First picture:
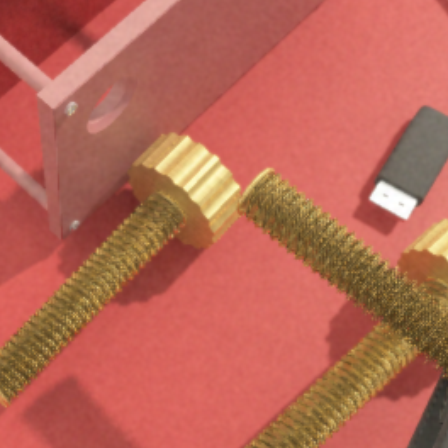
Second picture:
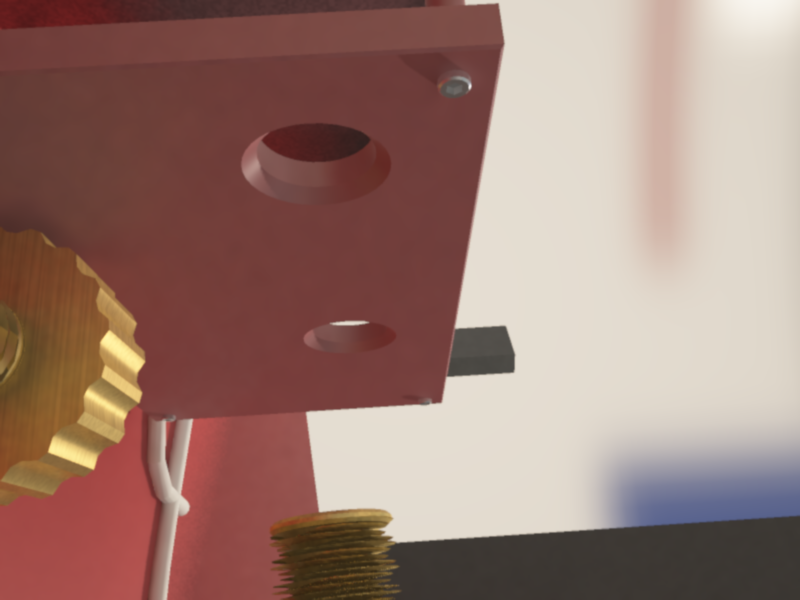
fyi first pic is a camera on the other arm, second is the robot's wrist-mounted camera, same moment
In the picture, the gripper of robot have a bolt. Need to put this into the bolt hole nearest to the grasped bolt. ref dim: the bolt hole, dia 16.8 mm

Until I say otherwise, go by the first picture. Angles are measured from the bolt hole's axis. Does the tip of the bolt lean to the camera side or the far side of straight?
It leans to the far side, by 3°.
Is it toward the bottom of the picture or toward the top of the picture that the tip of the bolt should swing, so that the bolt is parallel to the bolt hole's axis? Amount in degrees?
up, 1 degree
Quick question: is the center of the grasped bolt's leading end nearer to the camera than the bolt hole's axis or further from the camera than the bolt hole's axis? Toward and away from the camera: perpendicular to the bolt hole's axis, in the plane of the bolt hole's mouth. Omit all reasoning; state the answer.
further
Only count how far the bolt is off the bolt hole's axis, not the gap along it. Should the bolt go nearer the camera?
Yes
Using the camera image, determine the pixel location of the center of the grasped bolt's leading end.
x=253, y=189
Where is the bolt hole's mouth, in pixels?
x=112, y=104
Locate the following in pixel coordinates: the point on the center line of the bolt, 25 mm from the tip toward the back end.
x=324, y=245
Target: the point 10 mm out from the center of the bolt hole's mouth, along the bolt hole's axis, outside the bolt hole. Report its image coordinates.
x=137, y=125
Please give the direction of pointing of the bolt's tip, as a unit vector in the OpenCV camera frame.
[-0.71, -0.64, 0.29]
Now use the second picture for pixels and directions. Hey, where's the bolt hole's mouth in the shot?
x=317, y=167
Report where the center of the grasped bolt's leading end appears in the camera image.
x=330, y=518
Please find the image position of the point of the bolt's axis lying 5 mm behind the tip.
x=334, y=560
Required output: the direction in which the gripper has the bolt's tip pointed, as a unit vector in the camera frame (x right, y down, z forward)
[-0.12, -0.92, 0.38]
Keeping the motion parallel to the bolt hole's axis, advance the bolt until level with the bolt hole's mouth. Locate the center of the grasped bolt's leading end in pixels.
x=321, y=196
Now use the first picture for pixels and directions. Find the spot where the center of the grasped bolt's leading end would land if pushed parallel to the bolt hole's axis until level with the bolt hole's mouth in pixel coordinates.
x=131, y=87
